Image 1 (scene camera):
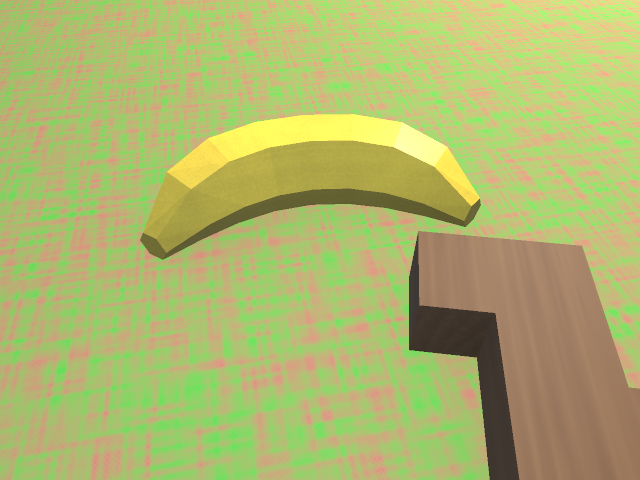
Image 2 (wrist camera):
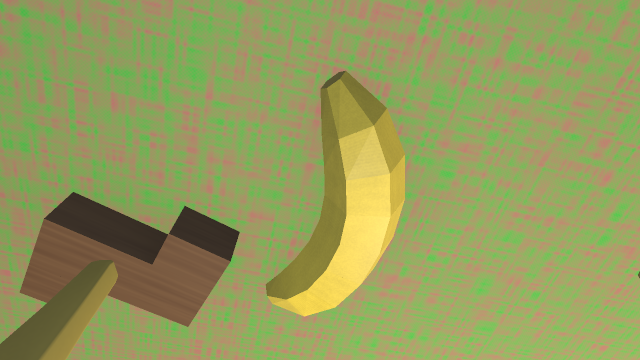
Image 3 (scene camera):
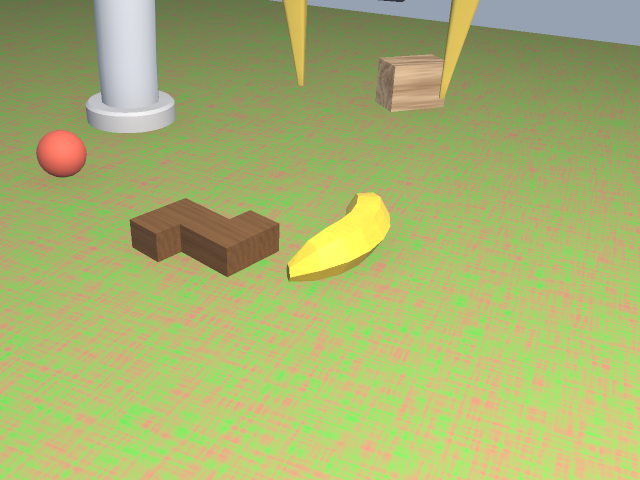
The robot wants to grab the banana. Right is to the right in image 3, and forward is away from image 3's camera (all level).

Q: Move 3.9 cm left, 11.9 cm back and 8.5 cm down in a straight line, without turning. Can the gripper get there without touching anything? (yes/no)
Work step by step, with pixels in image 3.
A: Path of the gripper's tip: [370, 91] to [310, 277]
Height above the table: 10.2 cm to 1.7 cm
Nothing is in the way.
Answer: yes
